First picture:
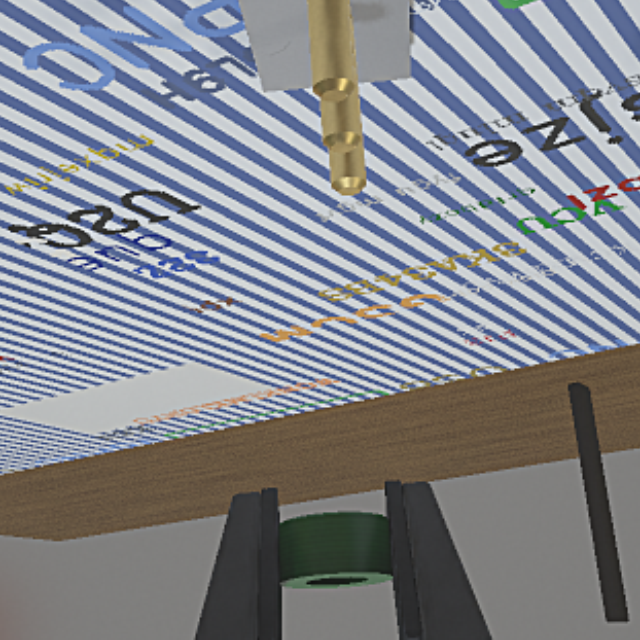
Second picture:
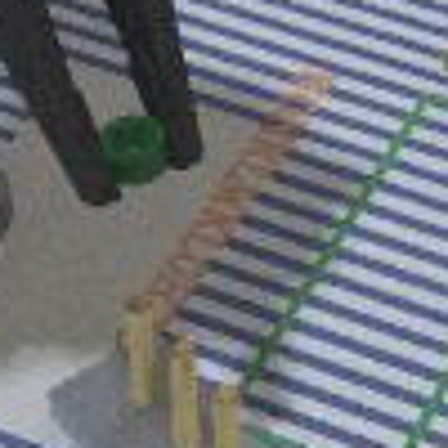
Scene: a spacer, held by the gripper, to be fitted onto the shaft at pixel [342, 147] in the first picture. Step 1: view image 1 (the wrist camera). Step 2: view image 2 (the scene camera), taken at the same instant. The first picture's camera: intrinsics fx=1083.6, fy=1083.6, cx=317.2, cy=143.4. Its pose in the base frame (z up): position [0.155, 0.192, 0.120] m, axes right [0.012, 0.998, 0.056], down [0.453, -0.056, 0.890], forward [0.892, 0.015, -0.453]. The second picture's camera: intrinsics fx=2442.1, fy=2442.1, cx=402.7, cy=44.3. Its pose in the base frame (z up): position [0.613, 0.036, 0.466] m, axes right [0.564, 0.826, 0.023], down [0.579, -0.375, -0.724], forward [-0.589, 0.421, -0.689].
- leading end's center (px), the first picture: (333, 521)
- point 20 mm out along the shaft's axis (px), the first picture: (351, 269)
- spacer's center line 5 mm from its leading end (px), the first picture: (335, 563)
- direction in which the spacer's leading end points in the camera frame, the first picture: [-0.05, -0.88, 0.48]
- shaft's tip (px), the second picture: (181, 345)
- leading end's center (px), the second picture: (134, 163)
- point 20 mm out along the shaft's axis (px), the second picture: (177, 286)
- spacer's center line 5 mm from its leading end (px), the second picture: (132, 145)
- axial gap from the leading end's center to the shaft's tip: 56 mm
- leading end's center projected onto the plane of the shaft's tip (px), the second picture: (147, 337)
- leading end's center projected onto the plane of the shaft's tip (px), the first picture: (309, 131)
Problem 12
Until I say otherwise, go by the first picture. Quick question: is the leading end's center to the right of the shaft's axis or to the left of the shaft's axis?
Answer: left
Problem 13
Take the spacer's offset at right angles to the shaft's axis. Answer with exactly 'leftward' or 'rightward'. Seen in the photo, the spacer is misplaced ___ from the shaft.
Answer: leftward
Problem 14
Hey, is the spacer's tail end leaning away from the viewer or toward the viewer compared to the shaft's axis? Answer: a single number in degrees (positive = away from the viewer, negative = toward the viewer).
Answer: -2
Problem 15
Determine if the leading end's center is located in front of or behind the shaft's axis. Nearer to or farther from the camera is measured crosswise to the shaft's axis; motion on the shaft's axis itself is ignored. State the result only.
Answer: in front
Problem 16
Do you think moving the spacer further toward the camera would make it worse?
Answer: Yes
